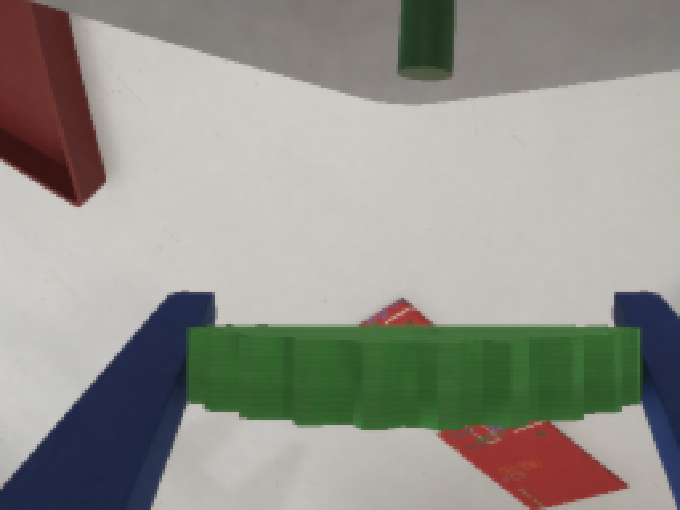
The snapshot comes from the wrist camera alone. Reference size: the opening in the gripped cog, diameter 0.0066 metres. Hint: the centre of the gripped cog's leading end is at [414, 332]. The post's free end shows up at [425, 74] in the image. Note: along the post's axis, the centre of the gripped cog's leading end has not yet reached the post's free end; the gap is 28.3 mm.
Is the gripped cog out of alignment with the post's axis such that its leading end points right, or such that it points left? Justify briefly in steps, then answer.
Leading end at [414, 332]
10 mm back along its center line: [414, 424]
If it were straight, that would be at [409, 424]
The difference has a component of 4.4 px right
At about 9.5 px/mm, that's 4.4 / 9.5 = 0.5 mm
Its tail end leans asin(0.5 / 10) = 3° that way, so its leading end points left
Final answer: left
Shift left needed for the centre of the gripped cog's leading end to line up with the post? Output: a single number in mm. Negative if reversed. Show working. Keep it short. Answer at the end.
Leading end at [414, 332], post at [425, 74]
Gap along the axis ≈ 28.3 mm
Pushed straight on, it lands at [426, 74]
Its miss has a component of 1.5 px right
Scale that way ≈ 9.03 px/mm
Offset = 1.5 / 9.03 = 0.2 mm
Final answer: 0.2
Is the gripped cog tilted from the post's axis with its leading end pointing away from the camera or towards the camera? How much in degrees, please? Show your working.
If it were straight, the gripped cog would be seen about 92° from end-on
It's seen about 92° from end-on
Its tail end leans 92 - 92 = 0°
Final answer: 0°
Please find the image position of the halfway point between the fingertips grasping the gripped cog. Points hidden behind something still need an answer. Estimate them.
[414, 309]
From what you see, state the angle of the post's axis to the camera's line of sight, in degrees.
76
